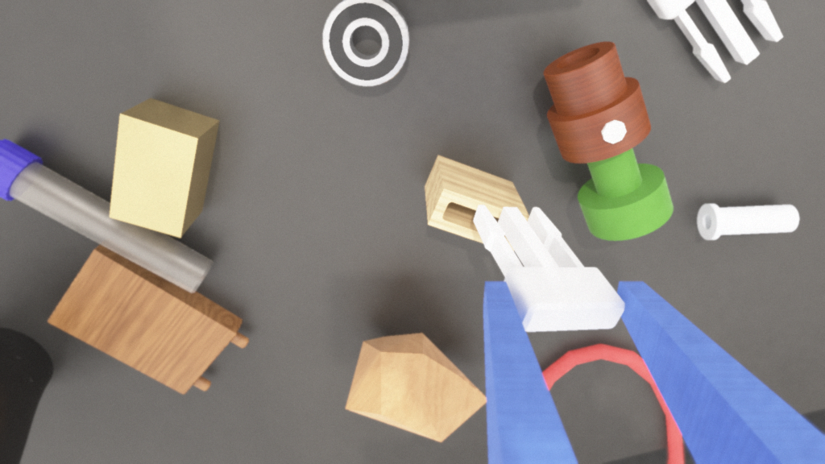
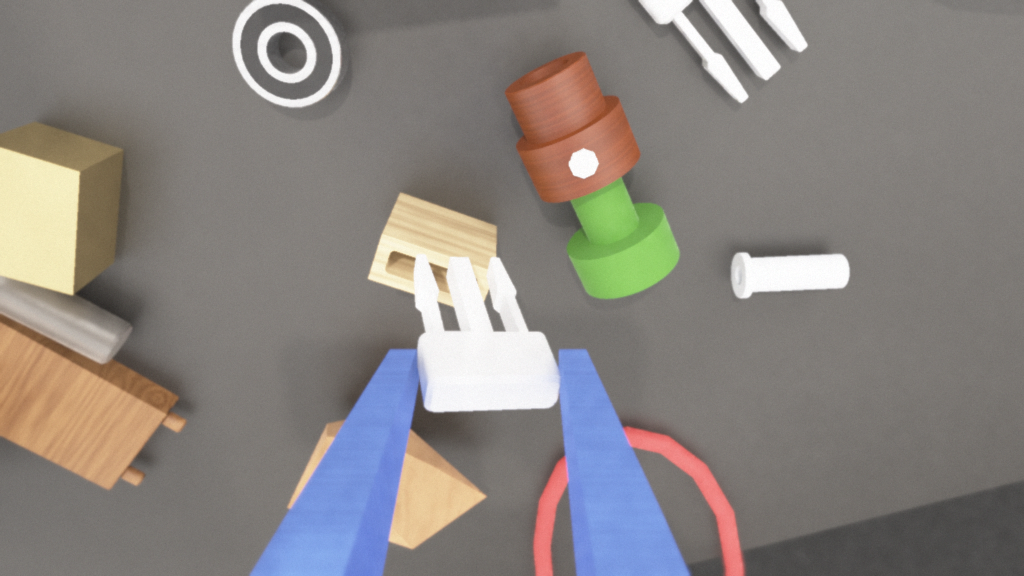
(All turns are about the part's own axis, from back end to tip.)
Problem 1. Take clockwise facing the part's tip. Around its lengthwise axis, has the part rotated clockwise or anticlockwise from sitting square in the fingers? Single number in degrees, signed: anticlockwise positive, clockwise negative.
+12

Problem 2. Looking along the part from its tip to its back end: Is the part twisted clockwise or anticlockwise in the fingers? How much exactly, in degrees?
Anticlockwise, 12°
